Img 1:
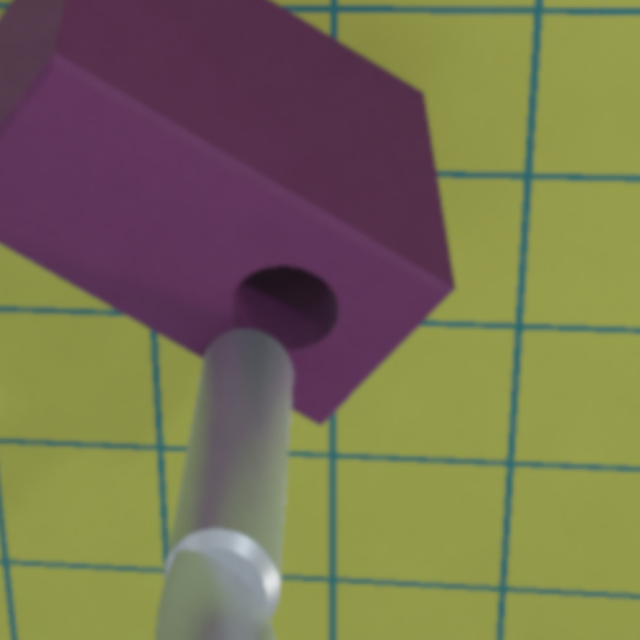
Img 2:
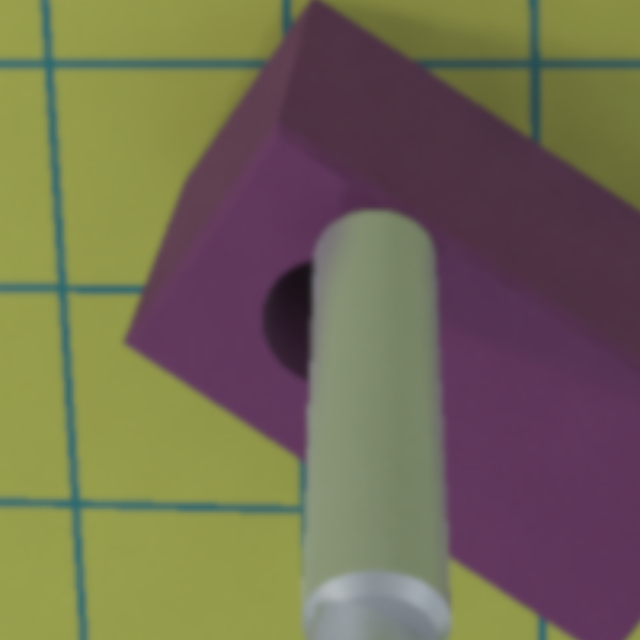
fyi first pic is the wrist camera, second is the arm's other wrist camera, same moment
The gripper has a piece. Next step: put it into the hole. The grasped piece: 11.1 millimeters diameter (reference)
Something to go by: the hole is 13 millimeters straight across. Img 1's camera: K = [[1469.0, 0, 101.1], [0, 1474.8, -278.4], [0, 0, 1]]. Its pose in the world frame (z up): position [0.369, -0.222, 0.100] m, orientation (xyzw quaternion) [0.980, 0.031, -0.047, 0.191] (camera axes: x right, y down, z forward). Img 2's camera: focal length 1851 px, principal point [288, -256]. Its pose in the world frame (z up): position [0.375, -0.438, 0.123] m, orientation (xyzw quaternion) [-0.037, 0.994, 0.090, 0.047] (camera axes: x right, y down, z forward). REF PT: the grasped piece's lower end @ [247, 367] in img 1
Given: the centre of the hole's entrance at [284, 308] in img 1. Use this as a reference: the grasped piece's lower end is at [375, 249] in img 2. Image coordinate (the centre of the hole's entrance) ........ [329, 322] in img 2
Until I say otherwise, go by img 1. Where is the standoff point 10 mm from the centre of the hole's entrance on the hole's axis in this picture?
[285, 373]
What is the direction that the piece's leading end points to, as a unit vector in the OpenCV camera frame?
[0.16, -0.09, 0.98]
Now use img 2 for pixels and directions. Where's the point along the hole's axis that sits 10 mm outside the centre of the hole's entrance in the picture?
[321, 376]
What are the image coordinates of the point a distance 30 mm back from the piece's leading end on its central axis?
[376, 514]
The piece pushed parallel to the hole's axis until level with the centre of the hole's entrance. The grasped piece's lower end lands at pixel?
[375, 242]
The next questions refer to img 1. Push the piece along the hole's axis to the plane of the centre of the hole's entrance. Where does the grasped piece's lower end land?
[248, 358]
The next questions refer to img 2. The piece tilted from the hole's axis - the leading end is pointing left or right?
Left
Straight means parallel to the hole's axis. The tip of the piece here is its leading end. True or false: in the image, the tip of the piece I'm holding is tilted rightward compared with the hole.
False
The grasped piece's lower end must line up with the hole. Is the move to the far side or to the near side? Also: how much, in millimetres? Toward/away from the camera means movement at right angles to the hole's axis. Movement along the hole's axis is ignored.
Far side, 9 mm
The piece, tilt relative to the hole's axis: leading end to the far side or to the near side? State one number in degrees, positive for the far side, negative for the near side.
-16
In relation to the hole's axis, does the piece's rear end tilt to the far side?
Yes
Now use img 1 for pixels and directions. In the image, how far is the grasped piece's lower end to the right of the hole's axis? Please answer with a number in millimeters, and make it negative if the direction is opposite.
-4
